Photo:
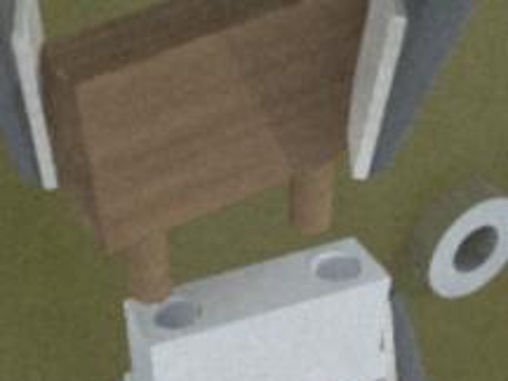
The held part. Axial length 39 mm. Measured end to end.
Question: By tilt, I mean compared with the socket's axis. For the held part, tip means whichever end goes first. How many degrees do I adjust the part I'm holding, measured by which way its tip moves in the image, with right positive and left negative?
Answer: -2.7°
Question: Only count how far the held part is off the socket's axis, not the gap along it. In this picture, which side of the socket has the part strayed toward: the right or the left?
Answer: It has strayed toward the left.
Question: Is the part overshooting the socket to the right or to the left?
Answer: left
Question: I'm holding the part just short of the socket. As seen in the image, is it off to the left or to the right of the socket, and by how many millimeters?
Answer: To the left, 4 mm
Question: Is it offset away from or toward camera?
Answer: Toward
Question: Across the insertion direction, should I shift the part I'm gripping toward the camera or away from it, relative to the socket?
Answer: I should shift it away from the camera.
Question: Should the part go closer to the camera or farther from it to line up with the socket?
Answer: Farther
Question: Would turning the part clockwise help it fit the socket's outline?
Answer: Yes.
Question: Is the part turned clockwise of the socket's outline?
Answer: No.
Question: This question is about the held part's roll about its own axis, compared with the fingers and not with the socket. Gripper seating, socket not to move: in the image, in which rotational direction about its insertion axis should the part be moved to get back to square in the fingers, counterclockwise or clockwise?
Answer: Clockwise
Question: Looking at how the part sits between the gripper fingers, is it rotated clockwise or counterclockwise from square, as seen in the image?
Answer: Counterclockwise
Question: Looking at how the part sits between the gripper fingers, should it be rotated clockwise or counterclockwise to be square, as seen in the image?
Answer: Clockwise
